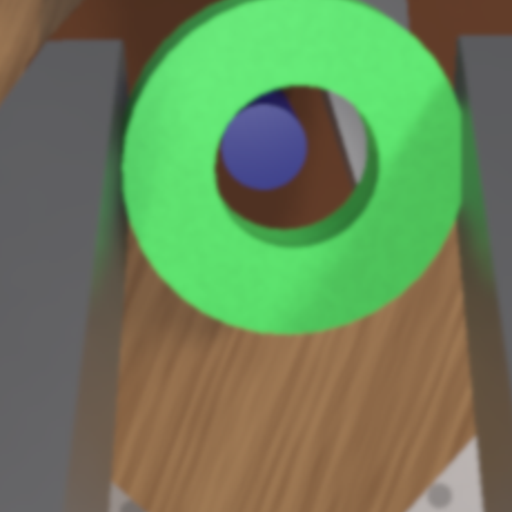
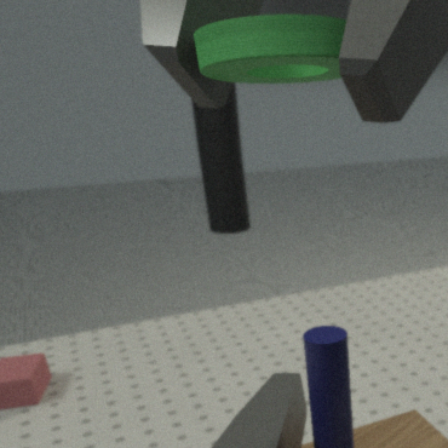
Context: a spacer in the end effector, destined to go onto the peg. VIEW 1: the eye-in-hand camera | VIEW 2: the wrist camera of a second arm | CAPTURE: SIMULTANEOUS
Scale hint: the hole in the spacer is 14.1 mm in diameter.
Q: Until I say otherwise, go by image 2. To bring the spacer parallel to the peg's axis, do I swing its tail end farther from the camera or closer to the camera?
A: Closer
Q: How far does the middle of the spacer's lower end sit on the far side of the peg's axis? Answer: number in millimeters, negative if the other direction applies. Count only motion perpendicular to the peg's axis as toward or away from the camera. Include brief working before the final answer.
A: Leading end at (288, 71), peg at (325, 334)
Gap along the axis ≈ 52.8 mm
Pushed straight on, it lands at (312, 342)
Its miss has a component of 7.5 px closer to the camera
Scale that way ≈ 1.92 px/mm
Offset = 7.5 / 1.92 = 3.9 mm
Final answer: -3.9
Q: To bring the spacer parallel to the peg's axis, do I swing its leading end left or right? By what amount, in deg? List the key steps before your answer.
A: Leading end at (288, 71)
10 mm back along its center line: (279, 7)
If it were straight, that would be at (282, 5)
The difference has a component of 2.7 px left
At about 6.09 px/mm, that's 2.7 / 6.09 = 0.4 mm
Its tail end leans asin(0.4 / 10) = 2° that way, so its leading end points right
Final answer: Left, 2 degrees
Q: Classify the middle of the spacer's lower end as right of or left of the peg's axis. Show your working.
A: Leading end at (288, 71), peg at (325, 334)
Gap along the axis ≈ 52.8 mm
Pushed straight on, it lands at (312, 342)
Its miss has a component of 13.5 px left
Scale that way ≈ 4.62 px/mm
Offset = 13.5 / 4.62 = 2.9 mm
Final answer: Left
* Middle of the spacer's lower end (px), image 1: (287, 151)
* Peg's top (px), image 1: (264, 147)
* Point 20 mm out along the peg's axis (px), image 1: (268, 165)
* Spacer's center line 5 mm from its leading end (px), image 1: (296, 165)
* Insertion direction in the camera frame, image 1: [-0.05, -0.02, 1.00]
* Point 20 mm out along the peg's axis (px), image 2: (318, 247)
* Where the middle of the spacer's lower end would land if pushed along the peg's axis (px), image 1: (270, 105)
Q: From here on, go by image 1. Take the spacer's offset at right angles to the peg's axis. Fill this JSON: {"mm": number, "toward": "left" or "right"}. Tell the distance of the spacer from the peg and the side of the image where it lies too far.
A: {"mm": 0.8, "toward": "right"}
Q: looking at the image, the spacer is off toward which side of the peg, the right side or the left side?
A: the right side
